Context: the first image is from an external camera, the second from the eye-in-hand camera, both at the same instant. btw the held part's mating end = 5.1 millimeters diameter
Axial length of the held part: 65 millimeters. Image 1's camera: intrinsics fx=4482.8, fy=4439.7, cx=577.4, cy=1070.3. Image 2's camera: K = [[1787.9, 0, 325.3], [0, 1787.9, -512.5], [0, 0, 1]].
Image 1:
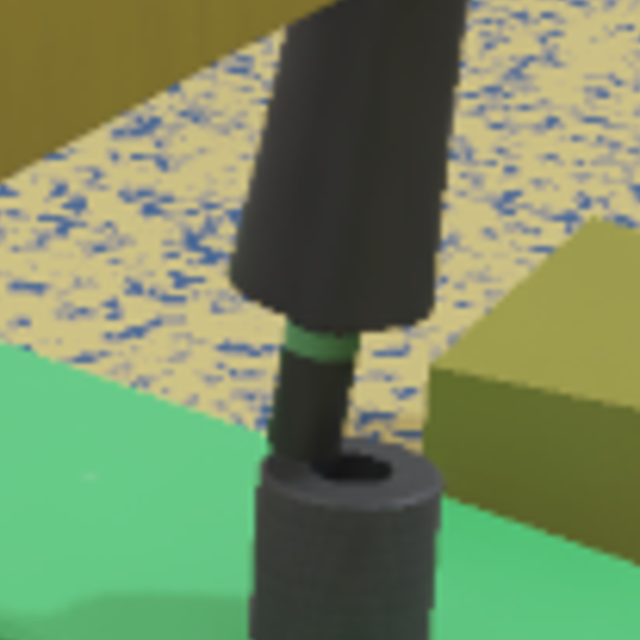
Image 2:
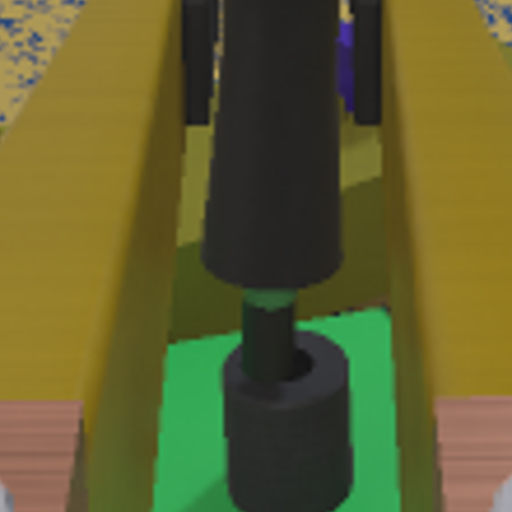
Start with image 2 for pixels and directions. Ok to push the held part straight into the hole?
Not yet. Tilt the held part's upper end 5° left and 3° towards the camera, pivoting on its tip. Move the held part 1.8 mm right and 2.9 mm away from the camera. Then push it straight in.
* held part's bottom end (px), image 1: [302, 447]
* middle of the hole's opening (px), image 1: [351, 468]
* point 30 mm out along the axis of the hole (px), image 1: [381, 34]
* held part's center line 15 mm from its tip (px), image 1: [339, 238]
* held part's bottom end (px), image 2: [267, 369]
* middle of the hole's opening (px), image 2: [285, 364]
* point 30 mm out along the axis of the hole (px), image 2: [271, 74]
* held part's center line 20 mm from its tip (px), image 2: [275, 167]
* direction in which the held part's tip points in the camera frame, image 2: [-0.04, 1.00, 0.06]
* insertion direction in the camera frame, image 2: [0.04, 0.99, 0.13]
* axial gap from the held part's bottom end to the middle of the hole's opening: 1.6 mm
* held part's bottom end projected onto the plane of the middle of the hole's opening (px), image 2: [267, 384]
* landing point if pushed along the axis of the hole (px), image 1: [301, 468]
